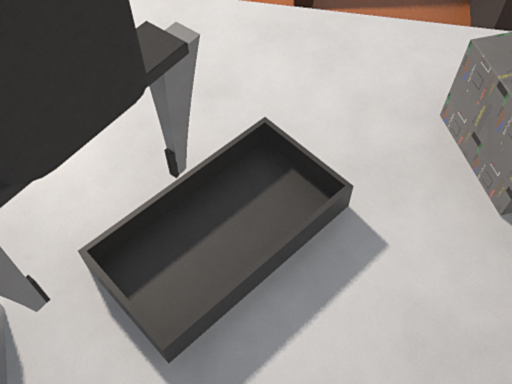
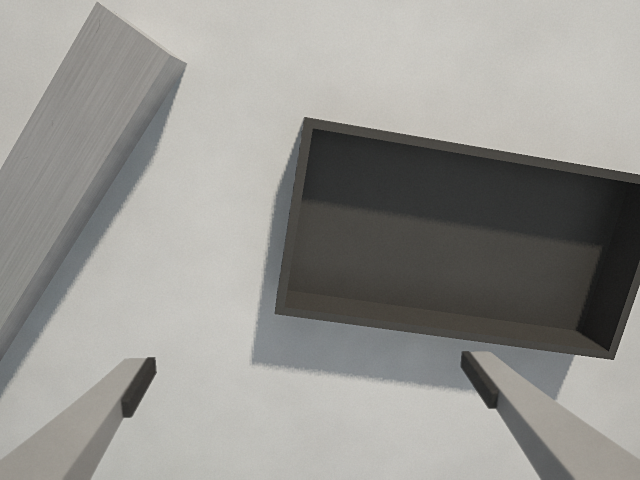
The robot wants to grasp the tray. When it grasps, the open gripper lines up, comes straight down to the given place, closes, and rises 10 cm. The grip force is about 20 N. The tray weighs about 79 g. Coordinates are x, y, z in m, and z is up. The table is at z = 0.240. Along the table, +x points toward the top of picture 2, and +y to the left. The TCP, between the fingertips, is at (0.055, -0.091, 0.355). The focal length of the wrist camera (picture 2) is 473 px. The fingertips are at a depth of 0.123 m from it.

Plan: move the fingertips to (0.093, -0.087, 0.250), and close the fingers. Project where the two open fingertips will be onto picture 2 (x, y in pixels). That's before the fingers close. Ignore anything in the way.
(206, 171) and (381, 171)

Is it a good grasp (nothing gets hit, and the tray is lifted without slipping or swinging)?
Yes

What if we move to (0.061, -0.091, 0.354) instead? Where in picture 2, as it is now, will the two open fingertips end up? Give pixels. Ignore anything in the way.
(155, 341) and (461, 336)

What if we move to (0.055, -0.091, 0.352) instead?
(160, 357) and (456, 352)
